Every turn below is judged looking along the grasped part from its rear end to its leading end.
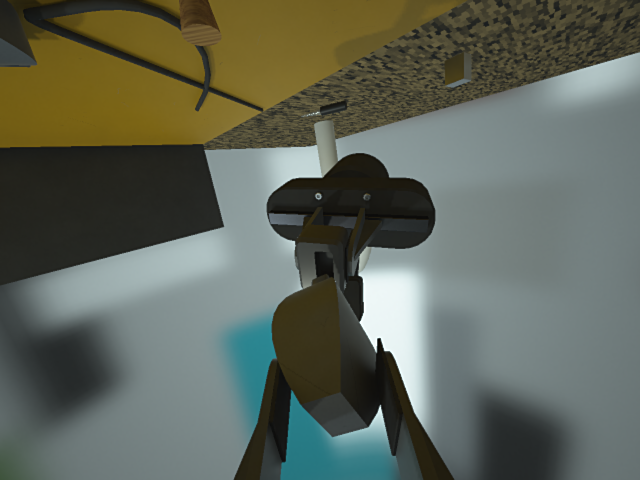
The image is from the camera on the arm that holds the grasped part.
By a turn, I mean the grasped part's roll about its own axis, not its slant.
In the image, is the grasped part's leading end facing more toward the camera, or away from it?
Away
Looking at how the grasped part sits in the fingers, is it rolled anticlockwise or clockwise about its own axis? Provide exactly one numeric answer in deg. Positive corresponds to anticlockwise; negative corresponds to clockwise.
23
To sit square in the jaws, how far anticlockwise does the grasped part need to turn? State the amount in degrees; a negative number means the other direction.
-23
